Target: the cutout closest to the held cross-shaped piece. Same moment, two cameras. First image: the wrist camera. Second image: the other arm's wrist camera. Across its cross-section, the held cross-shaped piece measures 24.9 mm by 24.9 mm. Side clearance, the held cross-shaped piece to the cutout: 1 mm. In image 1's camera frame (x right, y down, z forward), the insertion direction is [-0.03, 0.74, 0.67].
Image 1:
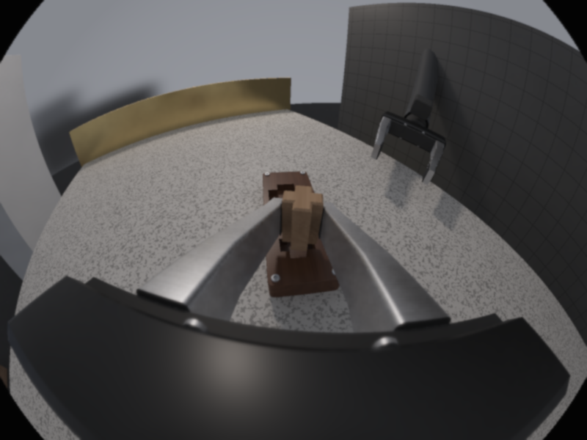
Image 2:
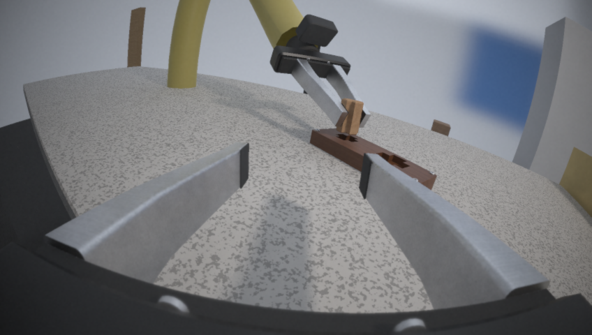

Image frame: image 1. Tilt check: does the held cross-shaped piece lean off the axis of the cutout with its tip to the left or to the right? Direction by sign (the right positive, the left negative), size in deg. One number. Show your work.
Tip at (299, 238)
30 mm back along its center line: (302, 207)
If it were straight, that would be at (302, 206)
The difference has a component of 0.2 px to the right
At about 1.56 px/mm, that's 0.2 / 1.56 = 0.1 mm
Its upper end leans asin(0.1 / 30) = 0° that way
=> 0

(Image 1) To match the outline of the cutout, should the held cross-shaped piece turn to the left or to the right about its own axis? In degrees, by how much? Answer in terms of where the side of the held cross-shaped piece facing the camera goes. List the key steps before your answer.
Across its tip, its midline runs from (284, 236) to (314, 239)
Matched to the cutout, that would run from (284, 239) to (314, 236)
So it's rolled about 13° to the left
=> Right, 13°

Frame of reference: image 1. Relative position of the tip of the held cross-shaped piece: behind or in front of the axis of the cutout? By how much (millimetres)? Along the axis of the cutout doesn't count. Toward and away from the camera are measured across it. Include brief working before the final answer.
Image 1: tip at (299, 238), cutout at (297, 243)
Image 2: tip at (346, 132), cutout at (347, 137)
Let g be the gap along the axis, d the offset away from image 1's camera, and s the offset to the right in image 1
s ≈ 1.7 mm
In image 1 it looks 4.3 mm out along the axis: 0.66 g + 0.75 d - 0.01 s = 4.3
In image 2 it looks 6.6 mm out along the axis: 0.96 g - 0.2 d - 0.17 s = 6.6
Solving: g = 7.1 mm, d = -0.5 mm
=> In front, 0.5 mm

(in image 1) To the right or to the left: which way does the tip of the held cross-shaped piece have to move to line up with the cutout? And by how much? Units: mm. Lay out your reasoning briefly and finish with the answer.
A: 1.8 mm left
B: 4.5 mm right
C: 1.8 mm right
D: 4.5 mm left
Tip at (299, 238), cutout at (297, 243)
Gap along the axis ≈ 7.0 mm
Pushed straight in, it lands at (299, 244)
Its miss has a component of 2.3 px to the right
Scale that way ≈ 1.3 px/mm
Offset = 2.3 / 1.3 = 1.8 mm
=> A
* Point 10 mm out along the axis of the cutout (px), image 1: (297, 234)
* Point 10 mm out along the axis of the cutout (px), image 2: (348, 129)
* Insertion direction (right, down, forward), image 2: [-0.15, 0.89, 0.43]
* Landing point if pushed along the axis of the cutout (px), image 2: (345, 137)
